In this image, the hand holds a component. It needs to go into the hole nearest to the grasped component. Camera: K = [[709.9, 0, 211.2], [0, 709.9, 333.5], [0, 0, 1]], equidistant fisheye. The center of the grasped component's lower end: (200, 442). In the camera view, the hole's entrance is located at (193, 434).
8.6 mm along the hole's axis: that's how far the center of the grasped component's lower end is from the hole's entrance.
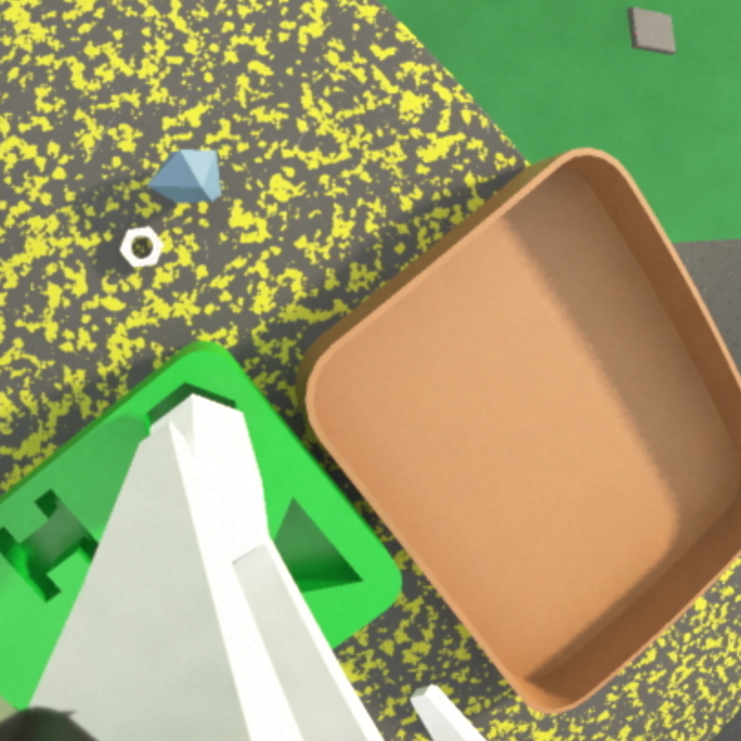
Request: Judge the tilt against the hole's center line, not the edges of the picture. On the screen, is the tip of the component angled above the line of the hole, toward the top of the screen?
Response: Yes

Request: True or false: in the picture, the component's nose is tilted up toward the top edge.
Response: True
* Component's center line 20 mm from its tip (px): (202, 467)
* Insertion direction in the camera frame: [-0.01, -0.07, 1.00]
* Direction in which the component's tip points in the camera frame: [-0.04, -0.19, 0.98]
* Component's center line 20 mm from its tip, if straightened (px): (199, 459)
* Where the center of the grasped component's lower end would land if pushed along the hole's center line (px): (200, 436)
